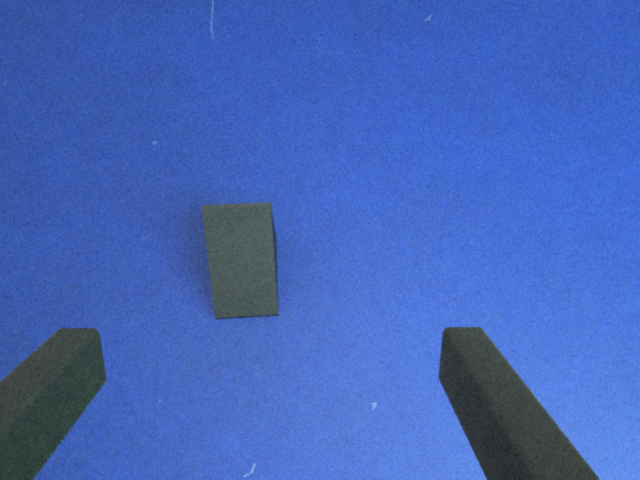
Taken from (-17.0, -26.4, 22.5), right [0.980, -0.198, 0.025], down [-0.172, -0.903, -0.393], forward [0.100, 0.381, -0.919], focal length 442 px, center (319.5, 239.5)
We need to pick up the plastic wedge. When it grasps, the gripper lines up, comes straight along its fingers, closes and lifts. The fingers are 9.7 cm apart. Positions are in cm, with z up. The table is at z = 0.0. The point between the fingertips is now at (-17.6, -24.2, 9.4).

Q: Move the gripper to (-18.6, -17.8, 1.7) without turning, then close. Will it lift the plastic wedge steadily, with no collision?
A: Yes

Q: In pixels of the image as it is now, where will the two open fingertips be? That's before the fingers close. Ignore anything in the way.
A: (147, 254) and (341, 254)

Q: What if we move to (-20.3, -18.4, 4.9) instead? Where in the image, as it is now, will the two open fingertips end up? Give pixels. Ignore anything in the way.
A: (81, 247) and (310, 247)

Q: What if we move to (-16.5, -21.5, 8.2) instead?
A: (149, 273) and (435, 273)
